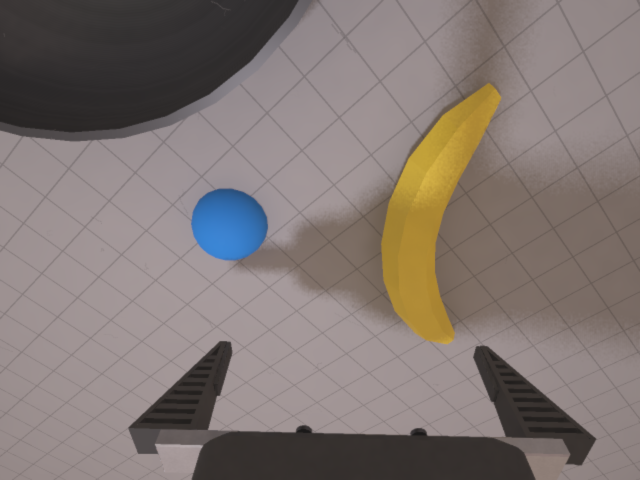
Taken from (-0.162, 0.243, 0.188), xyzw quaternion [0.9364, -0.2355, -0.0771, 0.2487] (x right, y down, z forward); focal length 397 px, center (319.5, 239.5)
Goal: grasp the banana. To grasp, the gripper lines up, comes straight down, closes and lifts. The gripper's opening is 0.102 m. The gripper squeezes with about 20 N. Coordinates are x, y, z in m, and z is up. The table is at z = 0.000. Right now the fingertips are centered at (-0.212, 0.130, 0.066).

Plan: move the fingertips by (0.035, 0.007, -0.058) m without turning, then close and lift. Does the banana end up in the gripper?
Yes.
